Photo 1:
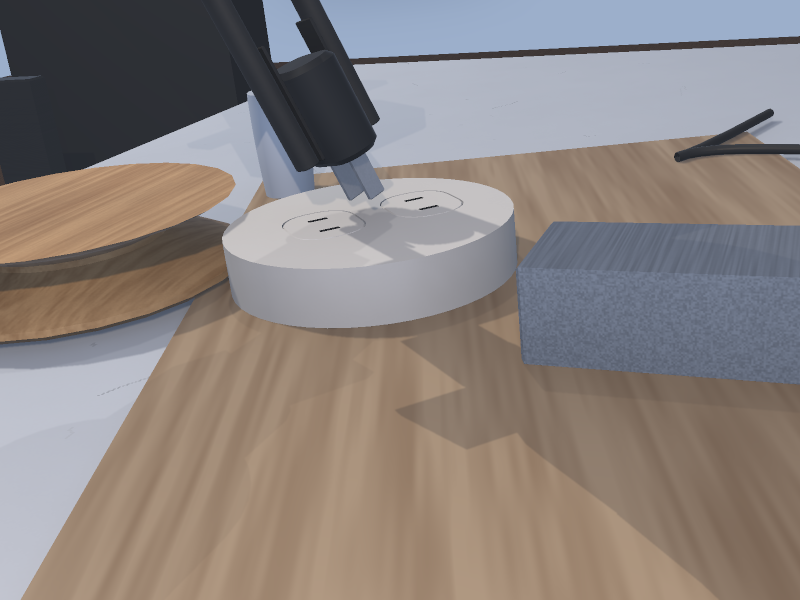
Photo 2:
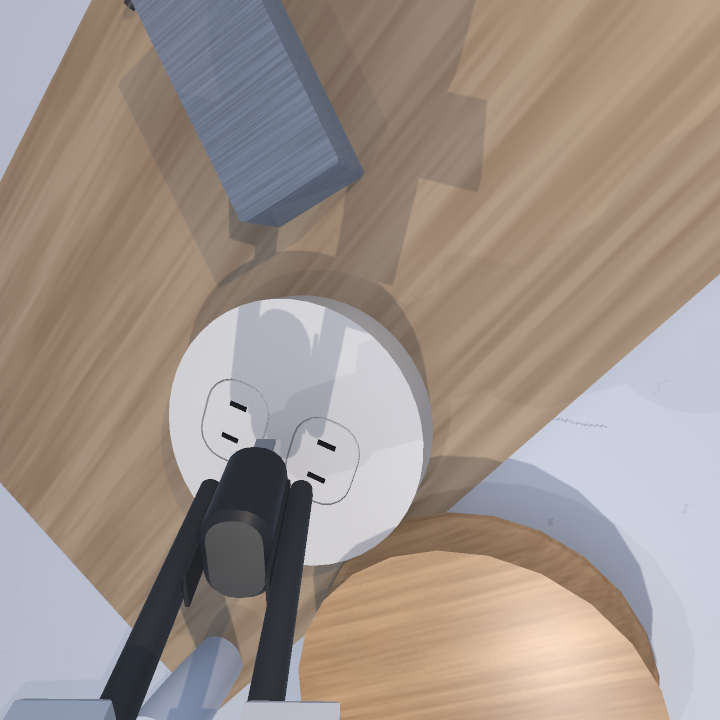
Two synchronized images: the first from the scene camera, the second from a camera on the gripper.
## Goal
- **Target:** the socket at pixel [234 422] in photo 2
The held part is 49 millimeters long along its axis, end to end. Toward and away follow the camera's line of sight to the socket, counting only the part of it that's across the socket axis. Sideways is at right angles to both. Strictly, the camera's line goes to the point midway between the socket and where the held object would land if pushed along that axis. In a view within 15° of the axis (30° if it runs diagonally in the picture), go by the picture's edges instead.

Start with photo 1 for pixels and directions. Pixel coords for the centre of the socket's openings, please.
(421, 203)
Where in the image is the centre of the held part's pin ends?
(366, 195)
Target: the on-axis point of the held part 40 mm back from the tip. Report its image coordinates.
(309, 88)
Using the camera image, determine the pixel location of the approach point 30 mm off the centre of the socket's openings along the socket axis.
(412, 115)
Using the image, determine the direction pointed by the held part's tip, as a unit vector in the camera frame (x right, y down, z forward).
[0.45, 0.82, 0.36]
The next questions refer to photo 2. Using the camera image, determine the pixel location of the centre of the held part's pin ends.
(267, 456)
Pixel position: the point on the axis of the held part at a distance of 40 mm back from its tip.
(242, 537)
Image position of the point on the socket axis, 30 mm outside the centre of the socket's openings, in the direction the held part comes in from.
(182, 450)
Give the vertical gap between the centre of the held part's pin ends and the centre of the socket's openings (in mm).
5.5 mm
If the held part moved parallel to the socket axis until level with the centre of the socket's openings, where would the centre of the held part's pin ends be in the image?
(274, 450)
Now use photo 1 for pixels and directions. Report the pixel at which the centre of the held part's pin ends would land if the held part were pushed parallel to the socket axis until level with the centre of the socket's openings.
(368, 211)
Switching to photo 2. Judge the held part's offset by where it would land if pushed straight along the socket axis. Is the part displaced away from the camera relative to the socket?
No
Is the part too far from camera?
No
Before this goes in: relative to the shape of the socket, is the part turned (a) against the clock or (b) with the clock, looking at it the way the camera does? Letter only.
a
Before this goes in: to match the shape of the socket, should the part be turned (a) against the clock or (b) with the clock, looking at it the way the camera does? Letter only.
b
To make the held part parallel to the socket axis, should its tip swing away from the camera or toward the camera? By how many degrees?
Toward, 8°
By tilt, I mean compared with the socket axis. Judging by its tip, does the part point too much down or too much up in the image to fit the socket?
up
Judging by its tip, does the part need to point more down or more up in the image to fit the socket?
down
